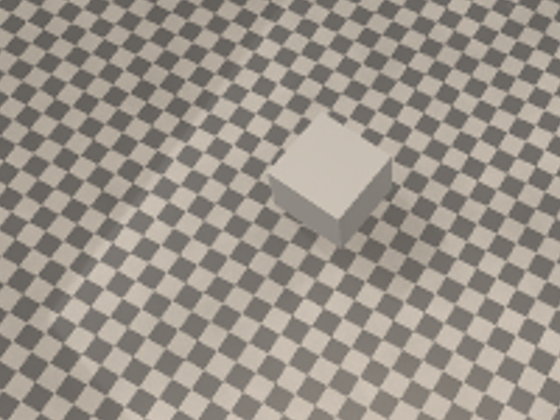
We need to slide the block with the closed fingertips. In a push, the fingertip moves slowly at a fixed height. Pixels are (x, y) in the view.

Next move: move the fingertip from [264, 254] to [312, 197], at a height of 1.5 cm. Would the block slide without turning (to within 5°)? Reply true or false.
true
